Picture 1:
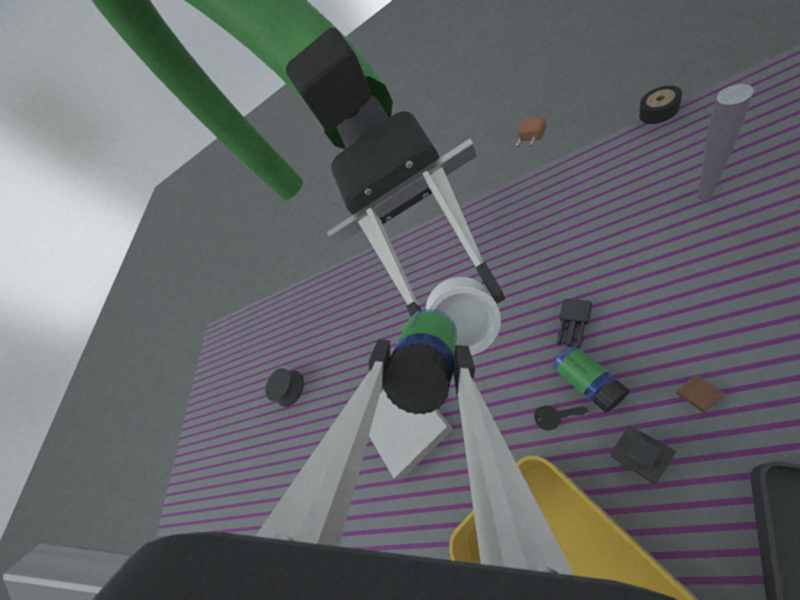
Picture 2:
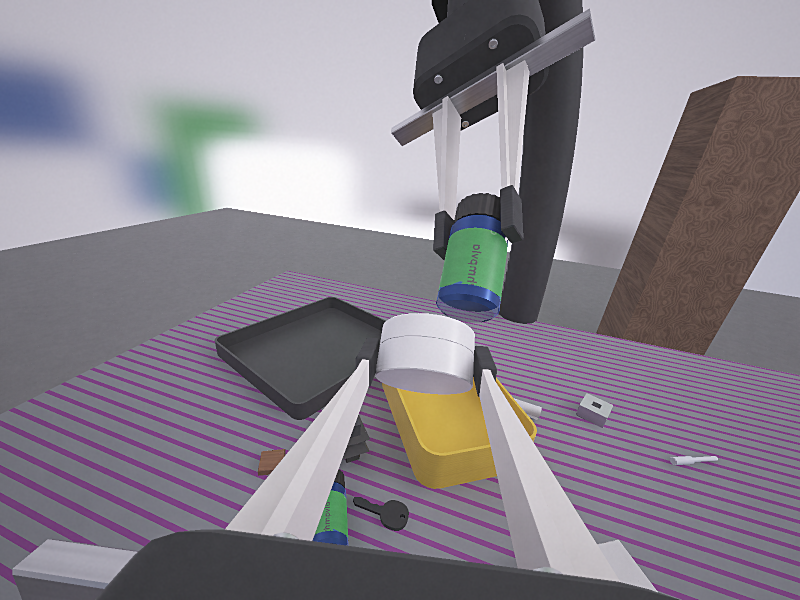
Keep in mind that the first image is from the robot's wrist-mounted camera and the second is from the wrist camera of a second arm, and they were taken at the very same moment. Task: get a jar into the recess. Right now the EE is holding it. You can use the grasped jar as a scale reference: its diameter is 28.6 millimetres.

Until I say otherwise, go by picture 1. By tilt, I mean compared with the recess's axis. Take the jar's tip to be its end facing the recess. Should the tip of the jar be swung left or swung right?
It should be swung left.
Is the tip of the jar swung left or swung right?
It's swung right.
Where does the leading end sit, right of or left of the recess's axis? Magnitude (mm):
left, 17.9 mm
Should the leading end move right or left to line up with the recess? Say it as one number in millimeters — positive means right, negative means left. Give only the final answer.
17.9
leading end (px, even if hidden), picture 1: (431, 331)
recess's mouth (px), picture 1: (462, 323)
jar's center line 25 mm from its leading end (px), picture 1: (425, 351)
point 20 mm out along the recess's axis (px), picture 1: (465, 337)
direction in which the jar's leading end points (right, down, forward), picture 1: [0.21, -0.34, 0.92]
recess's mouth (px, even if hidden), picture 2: (428, 332)
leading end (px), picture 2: (466, 312)
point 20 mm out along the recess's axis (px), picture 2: (431, 295)
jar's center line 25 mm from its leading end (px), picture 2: (474, 264)
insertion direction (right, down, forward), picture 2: [-0.13, 0.90, -0.41]
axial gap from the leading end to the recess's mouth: 9.0 mm
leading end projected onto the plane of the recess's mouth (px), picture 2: (465, 330)
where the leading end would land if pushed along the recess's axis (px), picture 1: (431, 325)
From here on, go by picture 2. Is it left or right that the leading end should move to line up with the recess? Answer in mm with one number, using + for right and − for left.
-16.6
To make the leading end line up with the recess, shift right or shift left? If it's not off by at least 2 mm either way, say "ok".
left
